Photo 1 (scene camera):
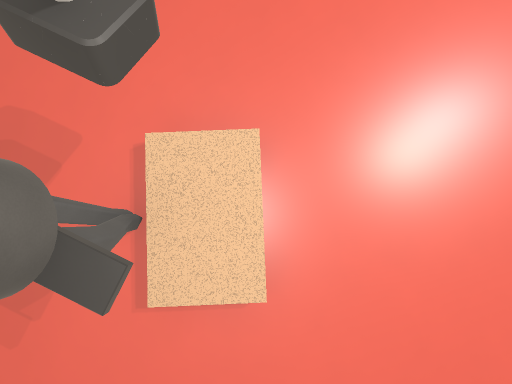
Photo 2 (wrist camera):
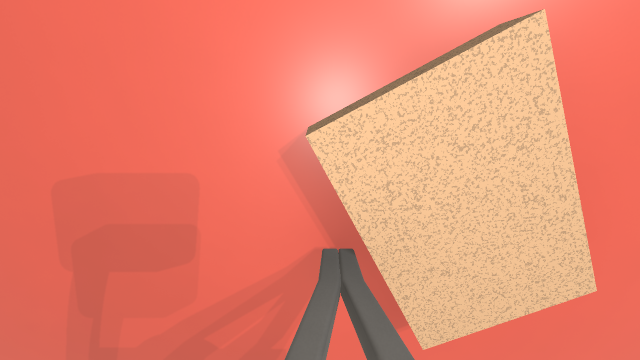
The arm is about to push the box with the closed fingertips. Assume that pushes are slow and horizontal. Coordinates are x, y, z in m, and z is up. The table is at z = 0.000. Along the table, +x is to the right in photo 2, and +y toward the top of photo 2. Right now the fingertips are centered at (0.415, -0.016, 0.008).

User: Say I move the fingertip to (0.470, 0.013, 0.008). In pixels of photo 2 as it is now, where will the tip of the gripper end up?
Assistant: (447, 209)

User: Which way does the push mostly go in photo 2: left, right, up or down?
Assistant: right

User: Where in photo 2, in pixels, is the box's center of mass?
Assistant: (455, 210)

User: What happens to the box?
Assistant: It slides along with almost no turn.
